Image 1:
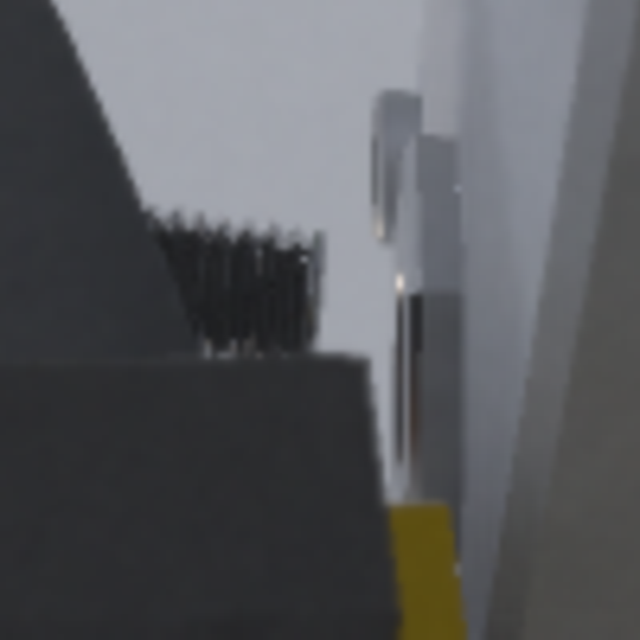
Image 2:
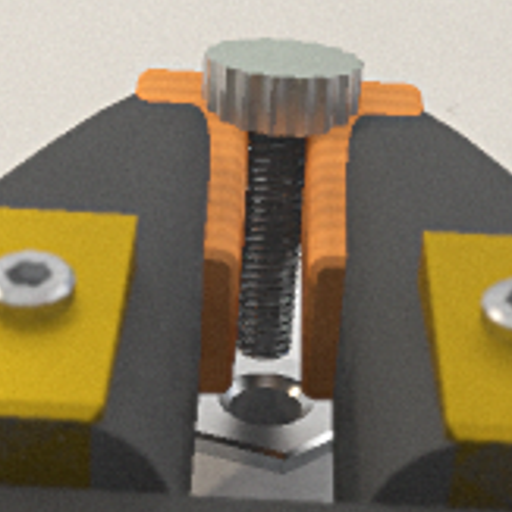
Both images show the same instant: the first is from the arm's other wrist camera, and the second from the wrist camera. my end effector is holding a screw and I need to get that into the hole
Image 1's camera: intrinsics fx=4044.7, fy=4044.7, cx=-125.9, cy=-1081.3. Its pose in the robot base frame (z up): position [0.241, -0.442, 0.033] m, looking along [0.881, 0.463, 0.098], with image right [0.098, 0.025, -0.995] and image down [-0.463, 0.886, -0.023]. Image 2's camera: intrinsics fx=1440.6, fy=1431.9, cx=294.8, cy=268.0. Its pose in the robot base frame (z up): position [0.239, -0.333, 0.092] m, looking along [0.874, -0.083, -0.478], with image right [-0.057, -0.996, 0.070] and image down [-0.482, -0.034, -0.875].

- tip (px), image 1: (318, 306)
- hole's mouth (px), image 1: (398, 386)
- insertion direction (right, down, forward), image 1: [0.99, 0.02, -0.10]
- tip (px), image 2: (261, 348)
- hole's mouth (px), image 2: (266, 398)
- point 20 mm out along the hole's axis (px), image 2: (282, 172)
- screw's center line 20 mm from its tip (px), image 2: (279, 111)
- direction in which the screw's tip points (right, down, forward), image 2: [-0.08, 0.92, 0.38]
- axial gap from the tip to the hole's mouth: 3 mm
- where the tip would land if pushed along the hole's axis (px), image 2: (259, 374)
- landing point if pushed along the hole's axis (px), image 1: (396, 310)
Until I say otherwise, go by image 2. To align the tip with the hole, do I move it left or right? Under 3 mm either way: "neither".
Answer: neither
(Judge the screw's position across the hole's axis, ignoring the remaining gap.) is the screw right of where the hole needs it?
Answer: no
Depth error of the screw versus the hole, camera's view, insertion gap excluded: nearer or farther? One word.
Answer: farther
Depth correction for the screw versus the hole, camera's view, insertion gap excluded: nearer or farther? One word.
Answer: nearer
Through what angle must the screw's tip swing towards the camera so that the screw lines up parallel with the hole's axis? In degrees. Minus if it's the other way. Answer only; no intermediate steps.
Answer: -6
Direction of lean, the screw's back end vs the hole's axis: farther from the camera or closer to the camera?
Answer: farther
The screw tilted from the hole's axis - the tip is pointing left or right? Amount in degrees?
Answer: 0°
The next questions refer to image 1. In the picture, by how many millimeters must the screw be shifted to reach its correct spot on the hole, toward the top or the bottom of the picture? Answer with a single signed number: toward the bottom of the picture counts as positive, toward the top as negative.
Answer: +2 mm
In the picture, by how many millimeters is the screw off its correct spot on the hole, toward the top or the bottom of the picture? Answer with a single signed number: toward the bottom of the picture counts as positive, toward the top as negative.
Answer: -2 mm
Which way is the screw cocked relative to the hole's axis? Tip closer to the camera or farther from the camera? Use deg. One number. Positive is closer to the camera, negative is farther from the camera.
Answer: 4
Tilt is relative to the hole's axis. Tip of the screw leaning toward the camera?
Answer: Yes
